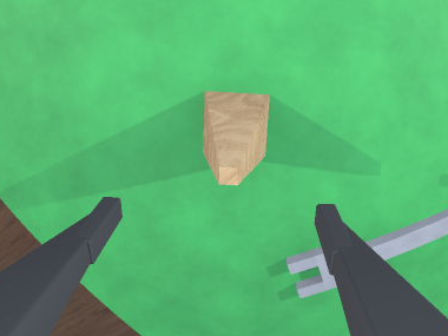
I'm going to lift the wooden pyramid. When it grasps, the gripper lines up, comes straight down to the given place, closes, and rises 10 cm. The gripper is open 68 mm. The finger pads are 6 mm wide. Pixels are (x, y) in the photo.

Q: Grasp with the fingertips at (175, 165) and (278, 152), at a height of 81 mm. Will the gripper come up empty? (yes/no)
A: no
